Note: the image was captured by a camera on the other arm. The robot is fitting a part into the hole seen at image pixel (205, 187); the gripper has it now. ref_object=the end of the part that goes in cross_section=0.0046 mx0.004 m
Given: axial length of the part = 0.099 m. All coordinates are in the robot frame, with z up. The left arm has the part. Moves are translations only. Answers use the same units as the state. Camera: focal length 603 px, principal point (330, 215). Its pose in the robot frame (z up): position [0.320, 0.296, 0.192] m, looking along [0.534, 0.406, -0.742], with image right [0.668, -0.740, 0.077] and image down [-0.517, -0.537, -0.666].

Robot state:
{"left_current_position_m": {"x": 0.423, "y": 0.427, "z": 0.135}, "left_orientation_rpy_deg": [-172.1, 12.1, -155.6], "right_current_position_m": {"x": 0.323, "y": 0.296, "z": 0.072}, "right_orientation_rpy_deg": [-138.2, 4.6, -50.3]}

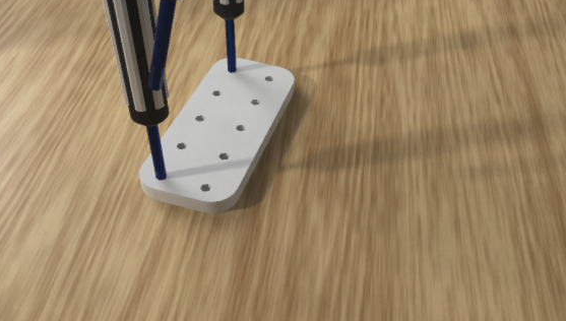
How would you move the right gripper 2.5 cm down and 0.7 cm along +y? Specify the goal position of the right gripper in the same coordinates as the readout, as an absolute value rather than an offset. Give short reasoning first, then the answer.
Now at {"x": 0.323, "y": 0.296, "z": 0.072}
Move by {"x": 0.000, "y": 0.007, "z": -0.025}
x: 0.323 + 0.000 = 0.323
y: 0.296 + 0.007 = 0.303
z: 0.072 - 0.025 = 0.047
Final answer: {"x": 0.323, "y": 0.303, "z": 0.047}
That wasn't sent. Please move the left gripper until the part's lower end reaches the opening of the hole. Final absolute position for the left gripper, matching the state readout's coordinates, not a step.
{"x": 0.440, "y": 0.428, "z": 0.074}
